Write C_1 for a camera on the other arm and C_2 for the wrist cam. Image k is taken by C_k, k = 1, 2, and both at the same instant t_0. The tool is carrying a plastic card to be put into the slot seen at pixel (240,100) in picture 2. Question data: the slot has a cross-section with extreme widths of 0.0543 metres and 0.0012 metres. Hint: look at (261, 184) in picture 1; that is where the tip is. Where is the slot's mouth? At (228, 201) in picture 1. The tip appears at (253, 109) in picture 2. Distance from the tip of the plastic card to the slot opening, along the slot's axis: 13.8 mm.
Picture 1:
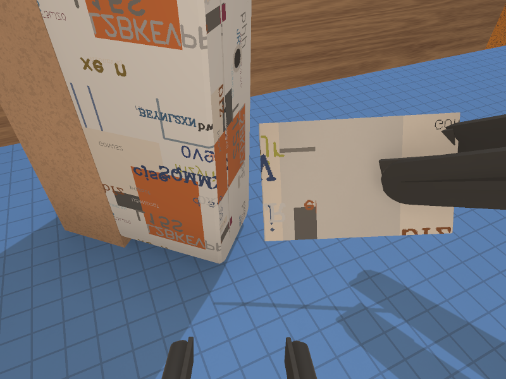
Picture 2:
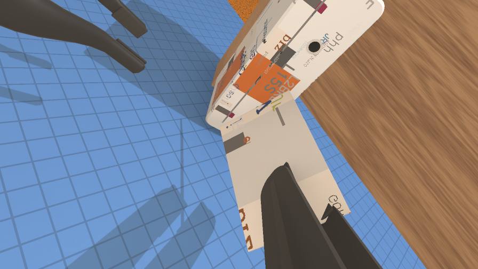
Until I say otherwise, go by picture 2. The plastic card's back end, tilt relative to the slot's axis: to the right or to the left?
Right

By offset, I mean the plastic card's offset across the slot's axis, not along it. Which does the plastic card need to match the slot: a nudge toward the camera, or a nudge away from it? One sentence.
It needs a nudge away from the camera.

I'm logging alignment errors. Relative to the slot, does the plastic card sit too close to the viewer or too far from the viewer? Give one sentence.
It sits too close to the viewer.

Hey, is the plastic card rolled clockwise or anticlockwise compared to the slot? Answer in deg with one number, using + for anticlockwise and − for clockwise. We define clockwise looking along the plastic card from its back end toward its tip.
-29

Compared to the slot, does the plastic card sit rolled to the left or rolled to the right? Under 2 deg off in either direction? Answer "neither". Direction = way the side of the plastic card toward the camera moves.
Right

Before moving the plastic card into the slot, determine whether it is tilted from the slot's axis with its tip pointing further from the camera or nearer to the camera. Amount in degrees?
Nearer, 5 deg

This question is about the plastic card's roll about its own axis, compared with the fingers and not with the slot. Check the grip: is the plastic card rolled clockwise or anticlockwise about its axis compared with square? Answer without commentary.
Clockwise
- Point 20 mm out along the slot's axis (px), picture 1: (269, 211)
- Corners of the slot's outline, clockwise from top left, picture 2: (260, 75), (261, 76), (223, 122), (222, 121)
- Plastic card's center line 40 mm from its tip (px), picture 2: (270, 156)
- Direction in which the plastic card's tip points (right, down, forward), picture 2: [-0.21, -0.75, 0.62]
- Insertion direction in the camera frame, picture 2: [0.10, -0.70, 0.71]
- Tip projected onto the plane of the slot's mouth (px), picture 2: (254, 97)
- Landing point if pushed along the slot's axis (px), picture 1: (232, 177)

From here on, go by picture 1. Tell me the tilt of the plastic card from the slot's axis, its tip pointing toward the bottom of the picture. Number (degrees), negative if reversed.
16

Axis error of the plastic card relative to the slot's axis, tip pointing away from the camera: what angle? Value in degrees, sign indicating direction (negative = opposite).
-10

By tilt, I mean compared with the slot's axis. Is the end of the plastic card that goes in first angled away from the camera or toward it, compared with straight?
toward
